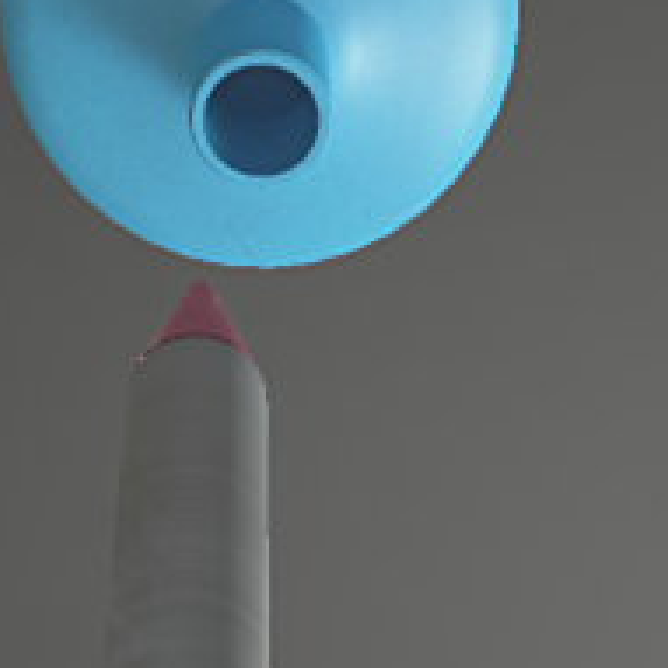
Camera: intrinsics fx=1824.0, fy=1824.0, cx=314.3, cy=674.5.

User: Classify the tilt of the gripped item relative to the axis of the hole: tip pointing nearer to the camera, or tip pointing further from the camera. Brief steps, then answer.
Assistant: If it were straight, the gripped item would be seen about 28° from end-on
It's seen about 30° from end-on
Its rear end leans 30 - 28 = 2° further from the camera, so its tip points nearer to the camera
=> nearer
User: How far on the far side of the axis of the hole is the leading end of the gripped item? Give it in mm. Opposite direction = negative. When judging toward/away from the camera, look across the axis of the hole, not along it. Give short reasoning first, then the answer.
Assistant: Tip at [201, 292], hole at [261, 121]
Gap along the axis ≈ 38.9 mm
Pushed straight in, it lands at [208, 124]
Its miss has a component of 4.2 px further from the camera
Scale that way ≈ 8.83 px/mm
Offset = 4.2 / 8.83 = 0.5 mm
=> 0.5
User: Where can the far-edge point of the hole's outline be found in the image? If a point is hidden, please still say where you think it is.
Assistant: [259, 177]
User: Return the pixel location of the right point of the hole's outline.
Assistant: [319, 123]
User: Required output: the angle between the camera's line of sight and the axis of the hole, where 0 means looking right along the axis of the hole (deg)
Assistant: 22 degrees
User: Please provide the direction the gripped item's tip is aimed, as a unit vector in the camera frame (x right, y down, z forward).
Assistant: [-0.03, -0.66, 0.75]
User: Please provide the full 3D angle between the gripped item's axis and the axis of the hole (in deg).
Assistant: 2 degrees
